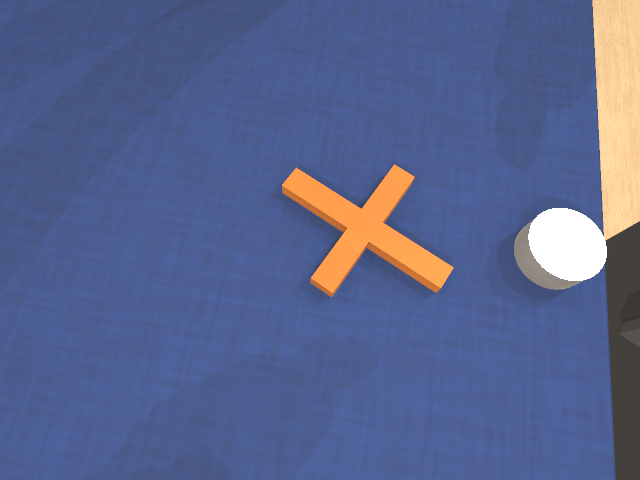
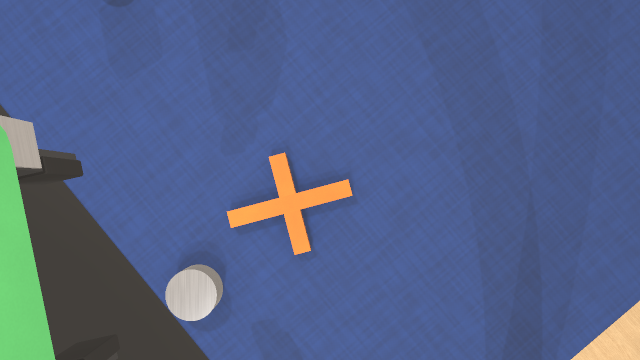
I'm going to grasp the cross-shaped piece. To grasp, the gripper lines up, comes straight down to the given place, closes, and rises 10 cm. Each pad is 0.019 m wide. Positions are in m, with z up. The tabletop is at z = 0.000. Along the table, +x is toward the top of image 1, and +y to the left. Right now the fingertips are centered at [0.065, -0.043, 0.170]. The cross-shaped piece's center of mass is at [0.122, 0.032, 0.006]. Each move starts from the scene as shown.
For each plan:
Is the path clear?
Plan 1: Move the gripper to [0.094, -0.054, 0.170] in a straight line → Yes
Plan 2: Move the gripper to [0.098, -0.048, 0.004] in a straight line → No
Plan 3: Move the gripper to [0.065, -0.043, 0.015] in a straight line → No
